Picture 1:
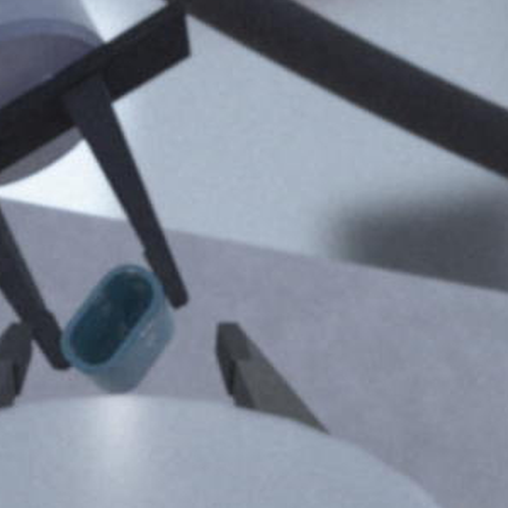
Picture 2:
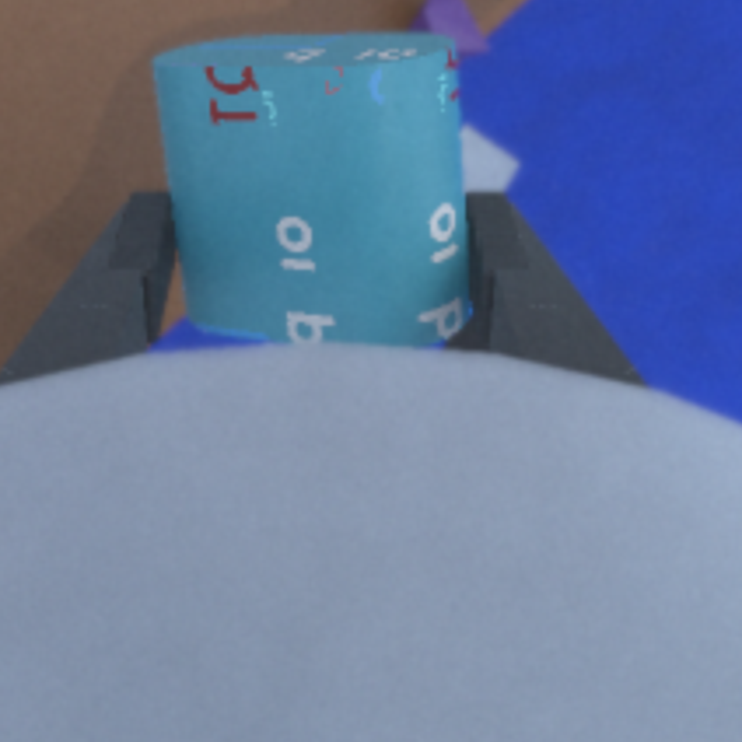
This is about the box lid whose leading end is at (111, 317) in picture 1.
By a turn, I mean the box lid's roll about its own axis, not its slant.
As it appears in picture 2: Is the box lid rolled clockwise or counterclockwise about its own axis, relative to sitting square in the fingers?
clockwise

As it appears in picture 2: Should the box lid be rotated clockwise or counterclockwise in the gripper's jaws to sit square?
counterclockwise

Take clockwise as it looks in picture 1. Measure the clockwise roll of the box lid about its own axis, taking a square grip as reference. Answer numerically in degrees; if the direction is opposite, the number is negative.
-28.1
